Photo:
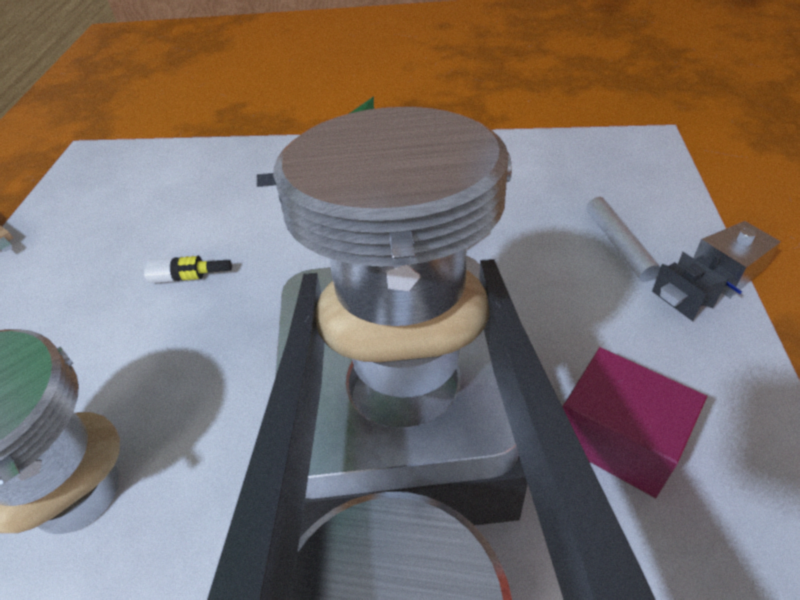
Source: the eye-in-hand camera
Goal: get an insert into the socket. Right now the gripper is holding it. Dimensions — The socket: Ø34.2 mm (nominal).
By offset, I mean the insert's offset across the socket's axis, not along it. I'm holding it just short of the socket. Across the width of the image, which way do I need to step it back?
To the left.

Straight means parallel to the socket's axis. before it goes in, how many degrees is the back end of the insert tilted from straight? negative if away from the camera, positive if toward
-6°

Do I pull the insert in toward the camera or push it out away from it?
Push it out away from the camera, 1.4 mm.
